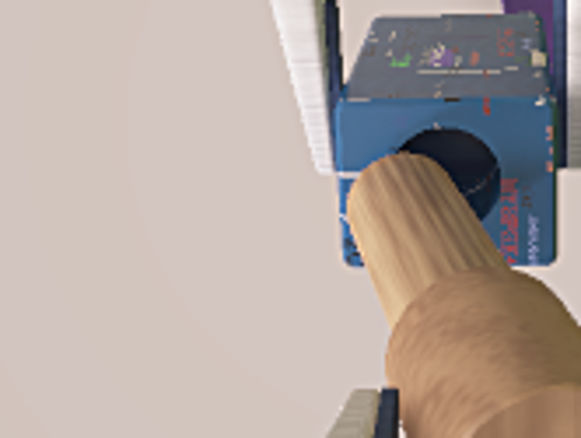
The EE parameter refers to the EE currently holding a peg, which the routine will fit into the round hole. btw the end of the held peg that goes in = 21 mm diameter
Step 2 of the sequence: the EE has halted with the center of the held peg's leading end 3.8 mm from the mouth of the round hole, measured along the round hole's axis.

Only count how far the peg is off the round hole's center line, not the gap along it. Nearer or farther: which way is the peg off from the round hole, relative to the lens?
Farther
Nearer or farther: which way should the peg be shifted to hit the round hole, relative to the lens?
Nearer
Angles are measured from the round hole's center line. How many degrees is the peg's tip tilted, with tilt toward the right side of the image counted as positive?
-14°
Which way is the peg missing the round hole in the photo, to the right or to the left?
It's missing it to the left.
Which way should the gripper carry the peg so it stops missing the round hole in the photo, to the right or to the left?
It should carry it to the right.
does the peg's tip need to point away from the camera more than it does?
no
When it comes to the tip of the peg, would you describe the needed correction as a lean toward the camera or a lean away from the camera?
Toward
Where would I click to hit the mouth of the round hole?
(445, 180)
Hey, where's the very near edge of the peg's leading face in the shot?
(409, 153)
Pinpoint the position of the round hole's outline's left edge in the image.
(389, 172)
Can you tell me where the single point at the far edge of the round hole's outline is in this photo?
(436, 232)
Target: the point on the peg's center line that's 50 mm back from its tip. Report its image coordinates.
(461, 319)
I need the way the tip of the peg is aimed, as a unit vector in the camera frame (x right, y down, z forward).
[-0.21, -0.28, 0.94]
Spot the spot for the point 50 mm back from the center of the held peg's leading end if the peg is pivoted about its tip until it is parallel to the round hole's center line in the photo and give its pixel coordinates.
(377, 328)
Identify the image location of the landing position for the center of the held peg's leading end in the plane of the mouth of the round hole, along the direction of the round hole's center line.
(403, 198)
